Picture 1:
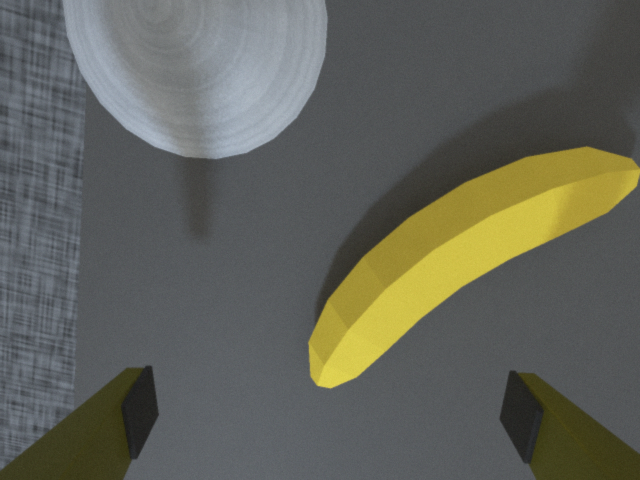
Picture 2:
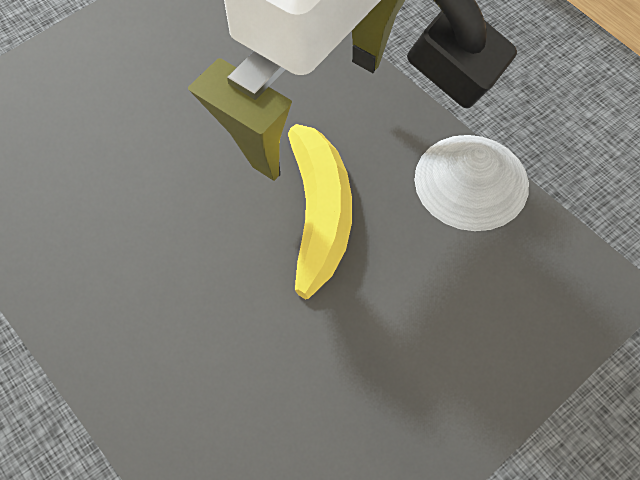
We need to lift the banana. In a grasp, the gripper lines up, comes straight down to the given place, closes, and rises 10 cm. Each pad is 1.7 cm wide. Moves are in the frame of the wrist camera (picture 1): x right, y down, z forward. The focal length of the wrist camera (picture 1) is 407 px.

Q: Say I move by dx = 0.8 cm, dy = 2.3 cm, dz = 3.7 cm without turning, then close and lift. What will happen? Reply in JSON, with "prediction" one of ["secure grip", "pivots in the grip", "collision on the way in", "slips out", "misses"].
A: {"prediction": "misses"}
